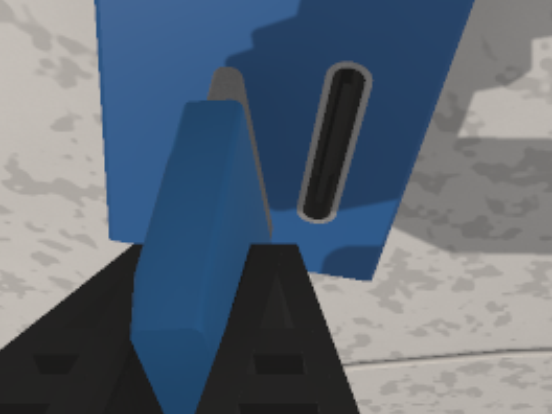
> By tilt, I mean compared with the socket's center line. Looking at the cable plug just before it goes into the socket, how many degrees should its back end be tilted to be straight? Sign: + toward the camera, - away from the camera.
-5°
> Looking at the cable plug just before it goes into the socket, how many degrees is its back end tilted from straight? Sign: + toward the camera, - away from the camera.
+5°
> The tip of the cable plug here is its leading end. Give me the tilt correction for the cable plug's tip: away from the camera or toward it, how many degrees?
Toward the camera, 5°
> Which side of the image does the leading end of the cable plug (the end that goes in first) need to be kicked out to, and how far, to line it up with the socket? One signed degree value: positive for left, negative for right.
-3°
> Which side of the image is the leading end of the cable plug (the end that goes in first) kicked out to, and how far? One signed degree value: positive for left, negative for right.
3°
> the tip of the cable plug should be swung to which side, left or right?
right
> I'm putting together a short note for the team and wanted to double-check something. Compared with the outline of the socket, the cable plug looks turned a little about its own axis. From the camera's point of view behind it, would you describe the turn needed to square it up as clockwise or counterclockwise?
Clockwise
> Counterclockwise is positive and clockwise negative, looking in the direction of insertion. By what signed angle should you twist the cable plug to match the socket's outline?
-15°
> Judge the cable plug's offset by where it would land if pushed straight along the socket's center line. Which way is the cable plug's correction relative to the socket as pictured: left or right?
Right
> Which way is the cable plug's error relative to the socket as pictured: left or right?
Left
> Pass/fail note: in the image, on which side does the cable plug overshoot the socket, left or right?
Left
